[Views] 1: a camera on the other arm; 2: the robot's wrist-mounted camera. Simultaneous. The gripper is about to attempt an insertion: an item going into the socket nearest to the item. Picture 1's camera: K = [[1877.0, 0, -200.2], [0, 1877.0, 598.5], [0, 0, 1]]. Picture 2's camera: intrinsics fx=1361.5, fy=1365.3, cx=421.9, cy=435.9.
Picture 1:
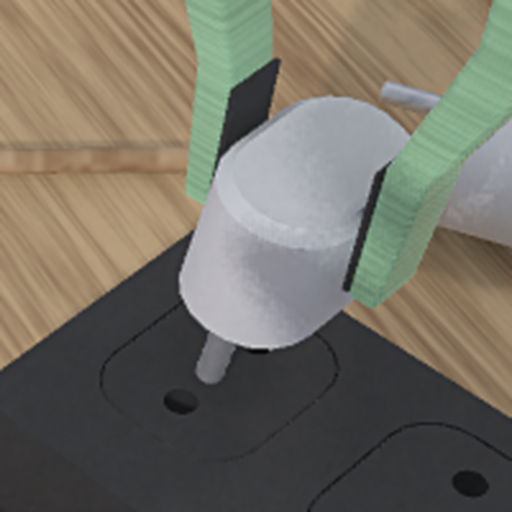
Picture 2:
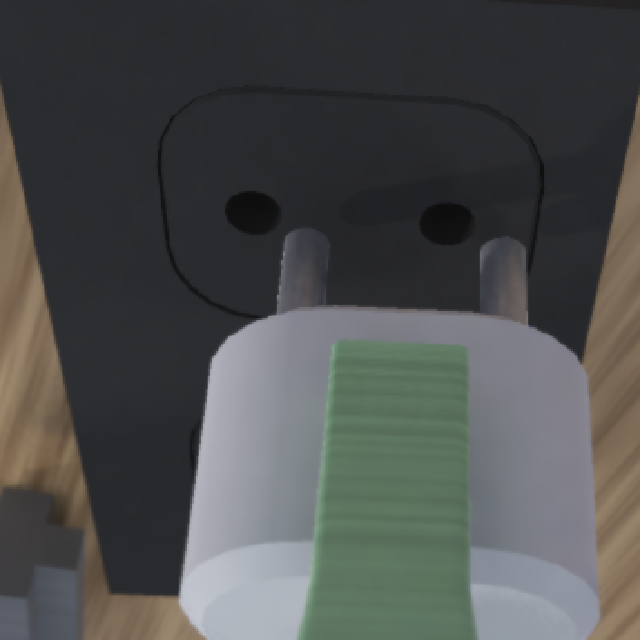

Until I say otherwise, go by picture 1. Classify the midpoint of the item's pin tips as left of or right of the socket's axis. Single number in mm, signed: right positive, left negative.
+3.2
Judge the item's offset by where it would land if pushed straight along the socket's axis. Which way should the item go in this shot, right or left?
It should go left.
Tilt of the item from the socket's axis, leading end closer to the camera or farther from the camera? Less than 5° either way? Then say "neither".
neither
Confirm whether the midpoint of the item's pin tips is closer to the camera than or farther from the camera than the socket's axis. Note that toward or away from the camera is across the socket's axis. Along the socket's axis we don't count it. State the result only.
Farther
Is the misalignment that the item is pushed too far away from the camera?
Yes
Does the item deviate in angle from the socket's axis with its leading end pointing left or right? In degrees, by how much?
Left, 6°
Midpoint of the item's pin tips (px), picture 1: (246, 344)
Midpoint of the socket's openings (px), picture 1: (219, 371)
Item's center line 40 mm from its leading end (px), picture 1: (320, 167)
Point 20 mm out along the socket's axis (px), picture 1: (240, 281)
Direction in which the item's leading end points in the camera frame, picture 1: [-0.07, 0.52, 0.85]
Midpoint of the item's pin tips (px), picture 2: (405, 244)
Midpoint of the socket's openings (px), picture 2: (350, 218)
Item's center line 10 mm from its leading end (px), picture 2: (402, 325)
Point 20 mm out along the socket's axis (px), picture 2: (338, 368)
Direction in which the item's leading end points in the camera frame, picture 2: [0.02, -0.84, 0.55]
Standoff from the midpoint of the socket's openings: 2.7 mm
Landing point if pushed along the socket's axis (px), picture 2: (406, 225)
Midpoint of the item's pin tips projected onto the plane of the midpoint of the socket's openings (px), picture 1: (243, 356)
